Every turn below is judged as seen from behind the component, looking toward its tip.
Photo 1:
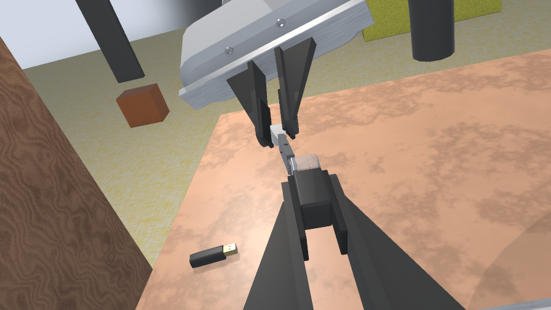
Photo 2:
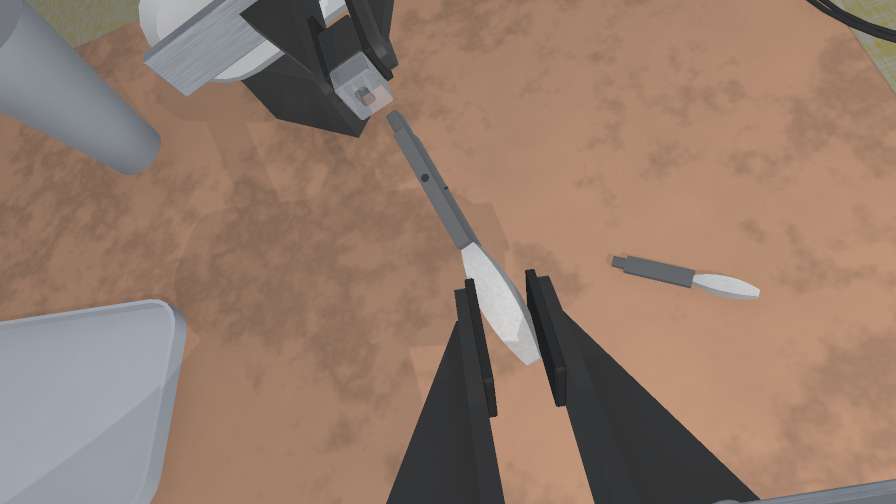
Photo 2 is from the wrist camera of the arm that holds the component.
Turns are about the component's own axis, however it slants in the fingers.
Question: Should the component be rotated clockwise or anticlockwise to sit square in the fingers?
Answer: Clockwise
